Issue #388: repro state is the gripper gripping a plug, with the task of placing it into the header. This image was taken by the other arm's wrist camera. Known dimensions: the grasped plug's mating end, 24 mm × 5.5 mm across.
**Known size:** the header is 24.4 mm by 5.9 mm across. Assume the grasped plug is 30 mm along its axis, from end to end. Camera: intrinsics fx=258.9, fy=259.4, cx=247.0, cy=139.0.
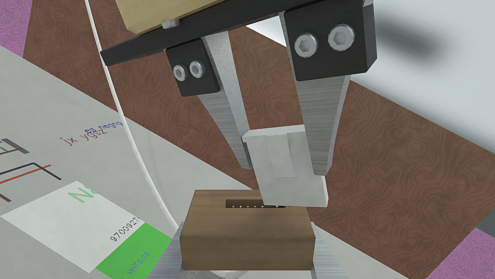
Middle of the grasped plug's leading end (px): [295, 201]
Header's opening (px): [255, 203]
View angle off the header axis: 54 degrees
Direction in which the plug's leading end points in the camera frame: [0.25, 0.90, 0.36]
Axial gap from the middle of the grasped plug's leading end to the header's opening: 5 mm
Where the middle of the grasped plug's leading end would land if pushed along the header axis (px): [294, 213]
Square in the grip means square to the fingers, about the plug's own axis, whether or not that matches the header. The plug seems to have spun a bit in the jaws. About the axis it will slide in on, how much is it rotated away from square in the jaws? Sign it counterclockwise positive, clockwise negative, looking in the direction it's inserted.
11°
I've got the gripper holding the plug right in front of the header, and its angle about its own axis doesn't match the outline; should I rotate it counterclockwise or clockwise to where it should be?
Rotate it 22° counterclockwise.
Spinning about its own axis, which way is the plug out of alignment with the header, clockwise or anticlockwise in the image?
It's out clockwise.
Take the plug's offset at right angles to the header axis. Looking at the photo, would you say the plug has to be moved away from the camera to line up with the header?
Yes
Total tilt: 15 degrees
